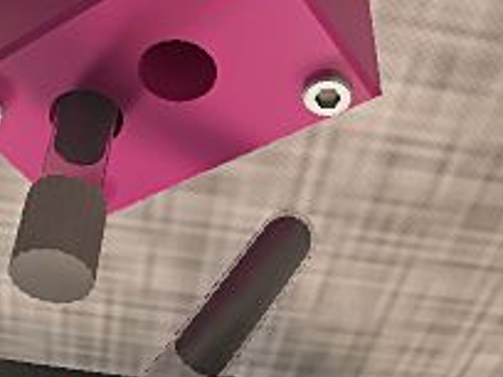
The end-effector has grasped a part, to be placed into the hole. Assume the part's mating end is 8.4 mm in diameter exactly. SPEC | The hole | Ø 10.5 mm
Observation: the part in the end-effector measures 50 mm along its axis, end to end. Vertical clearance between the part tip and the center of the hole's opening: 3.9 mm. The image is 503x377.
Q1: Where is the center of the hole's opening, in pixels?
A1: x=177, y=71
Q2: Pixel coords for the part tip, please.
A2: x=301, y=220
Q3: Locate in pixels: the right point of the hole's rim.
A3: x=217, y=73
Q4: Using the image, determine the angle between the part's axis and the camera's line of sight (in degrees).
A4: 52°
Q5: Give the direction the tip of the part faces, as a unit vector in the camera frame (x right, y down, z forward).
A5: [0.57, -0.62, 0.54]
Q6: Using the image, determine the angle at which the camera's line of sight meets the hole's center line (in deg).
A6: 39°
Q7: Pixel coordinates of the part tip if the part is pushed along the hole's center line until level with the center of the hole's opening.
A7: x=301, y=201
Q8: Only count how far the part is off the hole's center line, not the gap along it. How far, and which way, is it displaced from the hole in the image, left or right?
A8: 17.9 mm right
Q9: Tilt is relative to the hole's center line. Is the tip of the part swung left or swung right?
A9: It's swung right.
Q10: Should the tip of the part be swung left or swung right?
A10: It should be swung left.
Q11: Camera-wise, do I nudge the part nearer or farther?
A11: nearer
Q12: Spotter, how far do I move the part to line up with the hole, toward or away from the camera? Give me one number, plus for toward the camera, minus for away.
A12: +23.6 mm
